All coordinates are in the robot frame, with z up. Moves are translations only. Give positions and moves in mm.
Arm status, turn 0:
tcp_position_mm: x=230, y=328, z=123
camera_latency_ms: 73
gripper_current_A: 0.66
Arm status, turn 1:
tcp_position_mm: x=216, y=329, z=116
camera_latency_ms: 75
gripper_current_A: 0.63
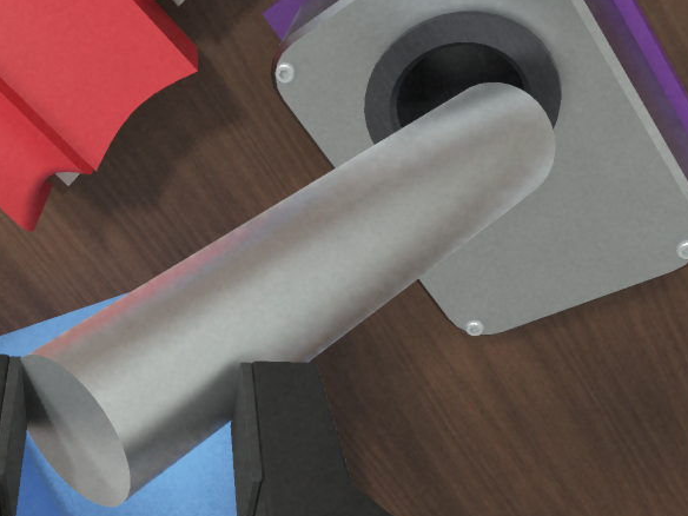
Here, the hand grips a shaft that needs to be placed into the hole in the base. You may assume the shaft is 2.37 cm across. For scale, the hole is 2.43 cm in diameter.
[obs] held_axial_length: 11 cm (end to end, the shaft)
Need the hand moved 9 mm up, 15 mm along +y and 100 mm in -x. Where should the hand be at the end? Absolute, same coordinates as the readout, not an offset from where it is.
x=116, y=344, z=125
